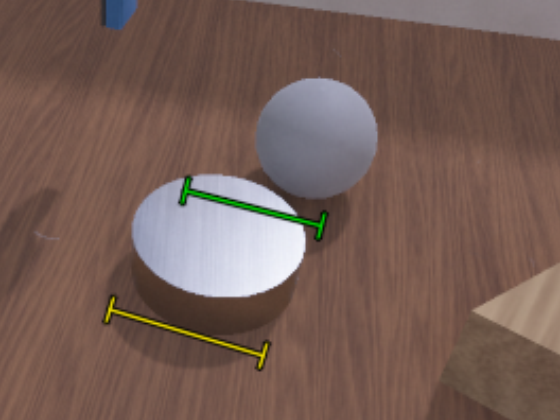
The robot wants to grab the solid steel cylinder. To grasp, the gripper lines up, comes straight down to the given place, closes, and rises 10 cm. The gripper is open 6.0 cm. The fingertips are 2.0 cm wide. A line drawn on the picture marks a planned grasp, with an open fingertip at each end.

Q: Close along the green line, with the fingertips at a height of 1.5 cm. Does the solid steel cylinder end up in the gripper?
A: No
